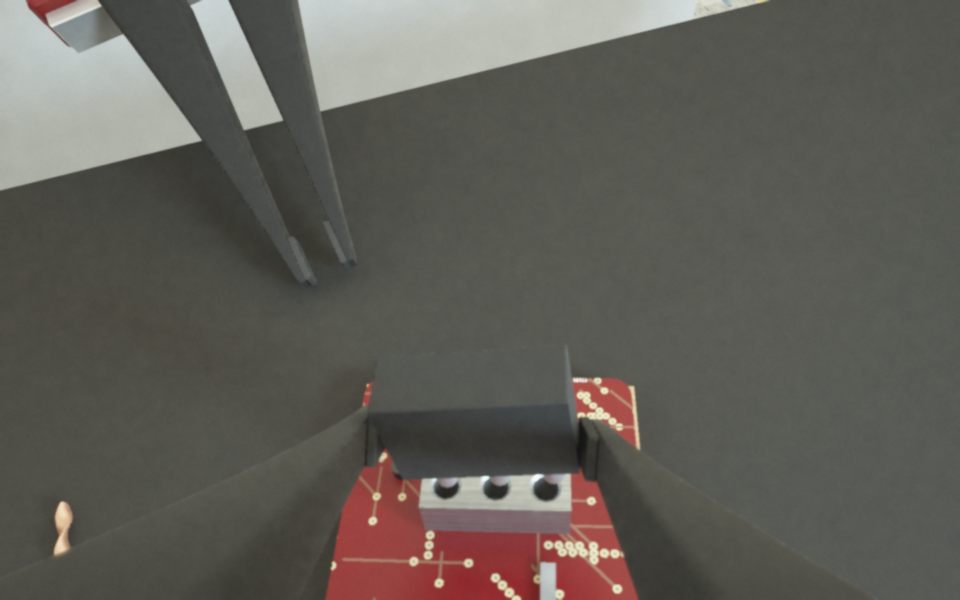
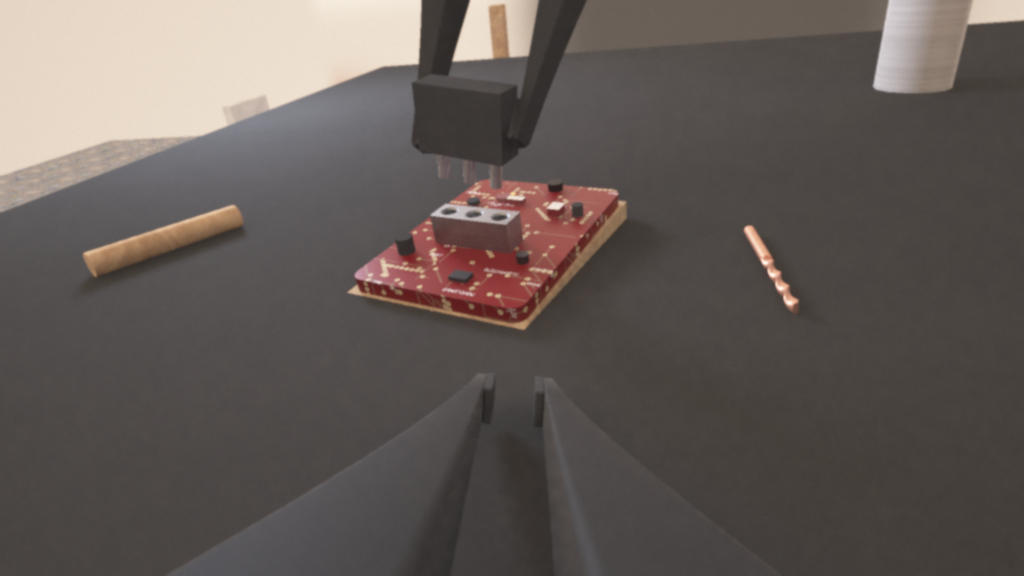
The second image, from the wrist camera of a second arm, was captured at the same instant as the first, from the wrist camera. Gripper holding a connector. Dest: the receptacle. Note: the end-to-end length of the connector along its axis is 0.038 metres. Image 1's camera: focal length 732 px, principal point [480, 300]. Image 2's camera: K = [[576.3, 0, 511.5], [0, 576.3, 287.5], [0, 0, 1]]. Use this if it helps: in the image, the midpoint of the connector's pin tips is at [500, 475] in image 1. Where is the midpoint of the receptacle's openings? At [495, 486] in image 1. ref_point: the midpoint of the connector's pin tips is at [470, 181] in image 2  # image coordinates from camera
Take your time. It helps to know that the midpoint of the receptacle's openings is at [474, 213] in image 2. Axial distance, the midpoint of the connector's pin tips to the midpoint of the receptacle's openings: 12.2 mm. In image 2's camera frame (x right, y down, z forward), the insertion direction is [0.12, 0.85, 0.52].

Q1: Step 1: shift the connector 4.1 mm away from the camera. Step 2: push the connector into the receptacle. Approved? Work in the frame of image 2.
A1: No. That move goes the wrong way. Tilt the connector's back end 5° left and 4° away from the camera, pivoting on its leading end. Shift the connector 4.1 mm towards the camera. Then push it straight in.
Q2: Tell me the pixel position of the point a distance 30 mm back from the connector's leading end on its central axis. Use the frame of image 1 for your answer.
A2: [475, 402]
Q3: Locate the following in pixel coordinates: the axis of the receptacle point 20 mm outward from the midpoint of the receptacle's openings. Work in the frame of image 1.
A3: [490, 443]
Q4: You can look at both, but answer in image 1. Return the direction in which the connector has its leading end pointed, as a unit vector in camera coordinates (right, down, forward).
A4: [0.18, 0.65, 0.74]
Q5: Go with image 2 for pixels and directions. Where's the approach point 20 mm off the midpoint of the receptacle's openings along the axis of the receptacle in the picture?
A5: [466, 166]
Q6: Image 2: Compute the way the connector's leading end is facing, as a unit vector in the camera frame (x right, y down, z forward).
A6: [0.02, 0.82, 0.57]
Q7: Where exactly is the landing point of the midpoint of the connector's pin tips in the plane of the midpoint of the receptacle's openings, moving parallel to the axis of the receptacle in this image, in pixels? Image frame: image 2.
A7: [474, 209]
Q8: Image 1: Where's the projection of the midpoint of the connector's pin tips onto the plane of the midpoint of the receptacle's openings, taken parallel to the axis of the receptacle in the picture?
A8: [502, 500]
